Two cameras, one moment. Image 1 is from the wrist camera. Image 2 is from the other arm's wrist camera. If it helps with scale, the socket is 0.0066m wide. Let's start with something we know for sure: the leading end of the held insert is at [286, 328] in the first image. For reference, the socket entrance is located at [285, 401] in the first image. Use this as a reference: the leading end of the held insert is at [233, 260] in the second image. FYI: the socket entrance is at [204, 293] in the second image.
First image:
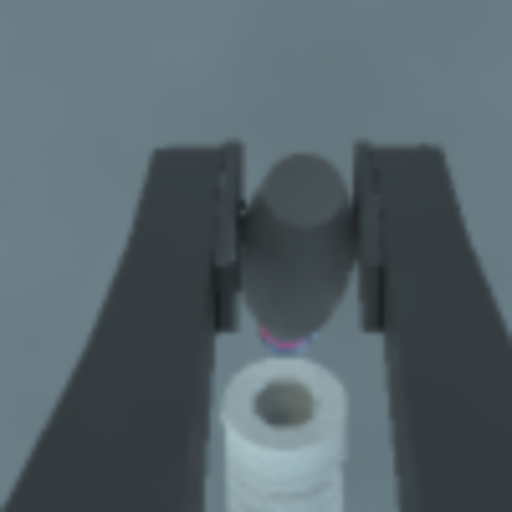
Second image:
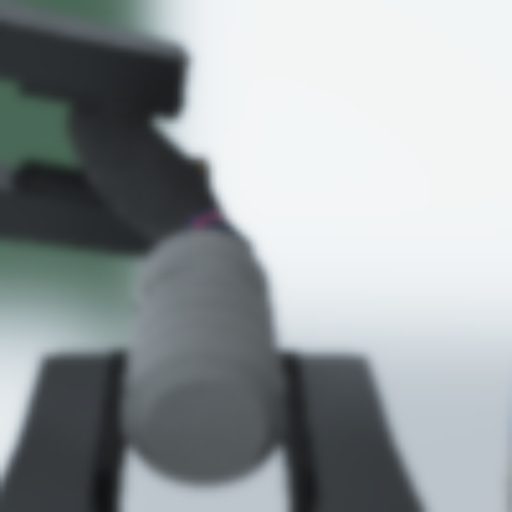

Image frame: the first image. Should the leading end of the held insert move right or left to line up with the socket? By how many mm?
left, 0.2 mm
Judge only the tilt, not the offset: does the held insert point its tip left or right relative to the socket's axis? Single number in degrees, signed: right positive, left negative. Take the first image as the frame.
-2
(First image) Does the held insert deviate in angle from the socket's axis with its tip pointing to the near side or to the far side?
far side
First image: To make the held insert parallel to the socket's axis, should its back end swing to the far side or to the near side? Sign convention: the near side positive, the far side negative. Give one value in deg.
-28
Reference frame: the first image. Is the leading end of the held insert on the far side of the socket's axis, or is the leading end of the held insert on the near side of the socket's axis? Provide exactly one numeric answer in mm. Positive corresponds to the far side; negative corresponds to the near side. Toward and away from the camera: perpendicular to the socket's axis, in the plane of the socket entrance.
2.8
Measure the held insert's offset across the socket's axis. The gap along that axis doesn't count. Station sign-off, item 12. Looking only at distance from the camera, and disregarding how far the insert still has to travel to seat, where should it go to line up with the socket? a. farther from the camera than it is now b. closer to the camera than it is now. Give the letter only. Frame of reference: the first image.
b
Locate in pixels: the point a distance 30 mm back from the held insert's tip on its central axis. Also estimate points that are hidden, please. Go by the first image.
[300, 217]
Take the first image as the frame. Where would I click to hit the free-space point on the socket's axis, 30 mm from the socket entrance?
[284, 172]
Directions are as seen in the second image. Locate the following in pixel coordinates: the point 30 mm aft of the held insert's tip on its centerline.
[108, 139]
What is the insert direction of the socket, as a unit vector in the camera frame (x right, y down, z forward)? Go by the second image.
[0.00, 0.49, -0.87]
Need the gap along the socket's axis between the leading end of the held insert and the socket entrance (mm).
7.8 mm
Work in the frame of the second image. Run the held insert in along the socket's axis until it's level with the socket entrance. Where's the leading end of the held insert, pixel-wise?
[234, 295]
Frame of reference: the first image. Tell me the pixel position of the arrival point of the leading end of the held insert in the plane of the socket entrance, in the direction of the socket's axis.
[286, 381]
